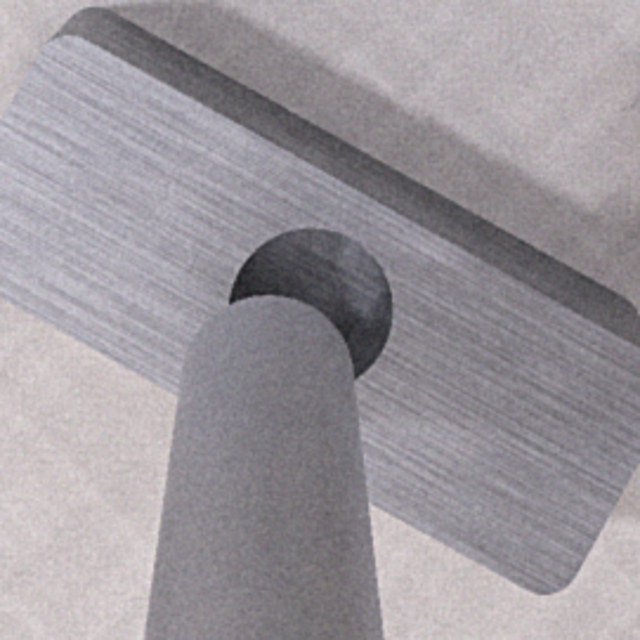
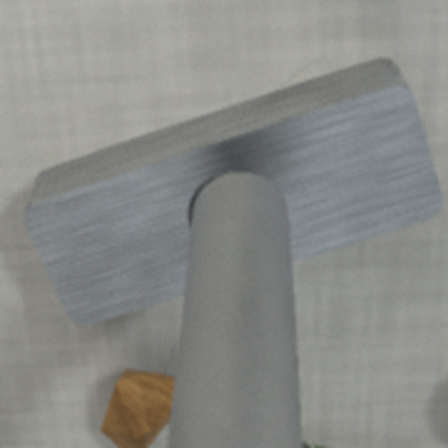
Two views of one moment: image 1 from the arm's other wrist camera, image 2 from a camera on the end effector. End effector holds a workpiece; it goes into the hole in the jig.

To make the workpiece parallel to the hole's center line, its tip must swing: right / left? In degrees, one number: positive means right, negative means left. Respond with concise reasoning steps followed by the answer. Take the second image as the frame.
Tip at (240, 216)
50 mm back along its center line: (238, 348)
If it were straight, that would be at (250, 345)
The difference has a component of 12.8 px left
At about 5.9 px/mm, that's 12.8 / 5.9 = 2.2 mm
Its rear end leans asin(2.2 / 50) = 3° that way, so its tip points right
So: -3
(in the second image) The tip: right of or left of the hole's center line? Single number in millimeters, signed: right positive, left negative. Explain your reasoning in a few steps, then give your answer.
Tip at (240, 216), hole at (234, 214)
Gap along the axis ≈ 12.9 mm
Pushed straight in, it lands at (238, 190)
Its miss has a component of 6.0 px right
Scale that way ≈ 4.52 px/mm
Offset = 6.0 / 4.52 = 1.3 mm
So: +1.3
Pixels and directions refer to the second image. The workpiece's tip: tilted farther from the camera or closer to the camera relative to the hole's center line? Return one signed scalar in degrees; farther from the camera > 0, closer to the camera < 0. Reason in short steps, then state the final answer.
Tip at (240, 216)
50 mm back along its center line: (238, 348)
If it were straight, that would be at (250, 345)
The difference has a component of 1.7 px farther from the camera
At about 4.97 px/mm, that's 1.7 / 4.97 = 0.3 mm
Its rear end leans asin(0.3 / 50) = 0° that way
So: 0
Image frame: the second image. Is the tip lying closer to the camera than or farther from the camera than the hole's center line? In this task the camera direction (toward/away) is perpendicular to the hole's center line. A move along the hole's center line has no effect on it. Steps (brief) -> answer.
The second image: tip at (240, 216), hole at (234, 214)
The first image: tip at (267, 381), hole at (310, 310)
Let g be the gap along the axis, d the offset away from the second image's camera, and s the offset to the right in the second image
s ≈ 1.3 mm
In the second image it looks 0.5 mm out along the axis: 0.44 g + 0.9 d - 0.01 s = 0.5
In the first image it looks 7.8 mm out along the axis: 0.36 g - 0.69 d - 0.63 s = 7.8
Solving: g = 12.9 mm, d = -5.7 mm
So: closer
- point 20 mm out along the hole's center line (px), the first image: (308, 380)
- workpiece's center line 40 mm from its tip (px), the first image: (264, 590)
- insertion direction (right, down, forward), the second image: [0.08, -0.49, 0.87]
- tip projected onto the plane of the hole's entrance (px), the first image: (271, 335)
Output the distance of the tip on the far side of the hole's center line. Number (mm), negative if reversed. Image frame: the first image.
+3.4
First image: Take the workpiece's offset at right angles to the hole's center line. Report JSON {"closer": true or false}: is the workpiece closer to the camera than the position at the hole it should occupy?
{"closer": false}
